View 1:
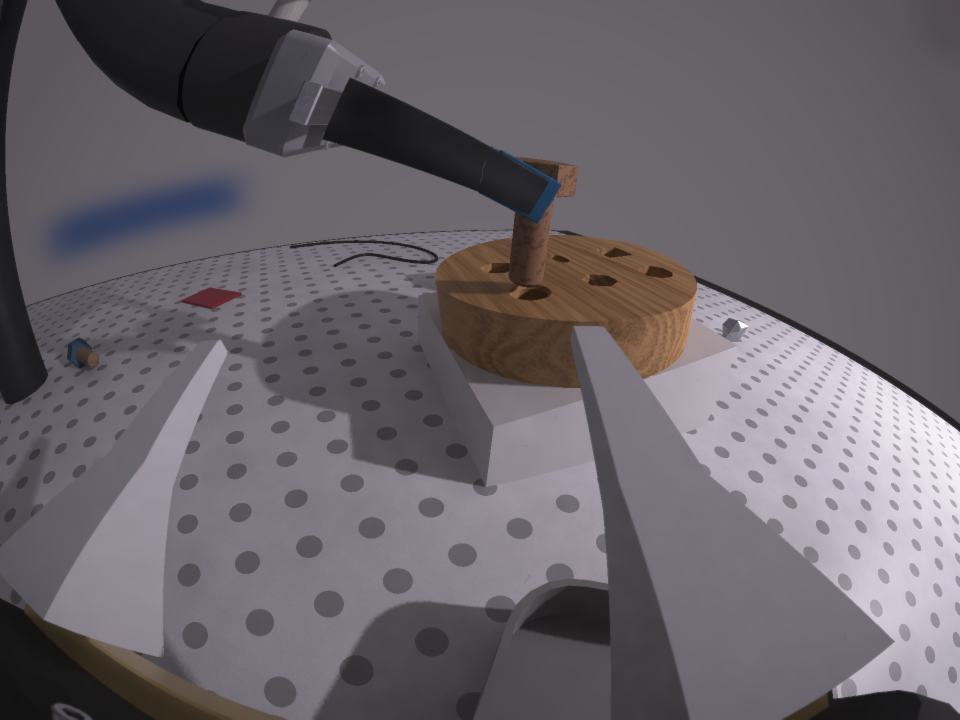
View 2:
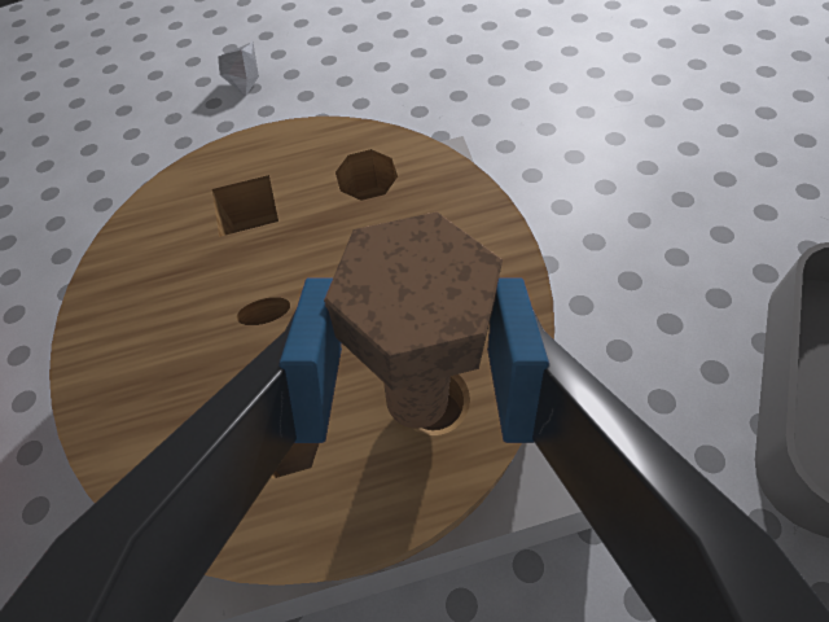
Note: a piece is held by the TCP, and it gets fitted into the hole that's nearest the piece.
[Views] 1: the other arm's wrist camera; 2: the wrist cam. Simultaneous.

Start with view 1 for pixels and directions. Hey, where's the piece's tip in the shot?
(525, 282)
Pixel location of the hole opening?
(530, 292)
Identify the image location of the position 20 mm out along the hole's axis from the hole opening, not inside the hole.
(529, 251)
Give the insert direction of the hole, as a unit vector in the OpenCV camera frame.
[0.06, 0.85, 0.52]
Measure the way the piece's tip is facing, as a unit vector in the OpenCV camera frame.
[-0.07, 0.84, 0.54]
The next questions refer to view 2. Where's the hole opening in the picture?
(433, 398)
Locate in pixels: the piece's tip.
(417, 401)
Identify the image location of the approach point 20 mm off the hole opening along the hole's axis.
(431, 376)
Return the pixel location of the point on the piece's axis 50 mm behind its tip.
(415, 301)
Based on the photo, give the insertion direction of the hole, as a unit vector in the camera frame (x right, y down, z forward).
[0.05, 0.42, 0.91]
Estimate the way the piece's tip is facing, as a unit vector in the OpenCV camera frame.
[0.01, 0.53, 0.85]
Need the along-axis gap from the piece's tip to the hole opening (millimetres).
3.5 mm
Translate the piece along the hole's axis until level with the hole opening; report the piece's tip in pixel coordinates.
(417, 405)
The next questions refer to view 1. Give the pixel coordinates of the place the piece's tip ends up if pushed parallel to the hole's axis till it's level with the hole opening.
(525, 288)
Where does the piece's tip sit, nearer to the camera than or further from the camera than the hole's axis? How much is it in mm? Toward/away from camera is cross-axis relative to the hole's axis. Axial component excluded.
further, 4.0 mm
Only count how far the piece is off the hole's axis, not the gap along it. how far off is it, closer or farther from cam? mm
farther, 4.0 mm
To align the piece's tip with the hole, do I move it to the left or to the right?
right
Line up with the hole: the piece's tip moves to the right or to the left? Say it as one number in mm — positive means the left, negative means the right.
-2.5
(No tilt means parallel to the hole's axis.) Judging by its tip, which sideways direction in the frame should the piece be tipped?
Right
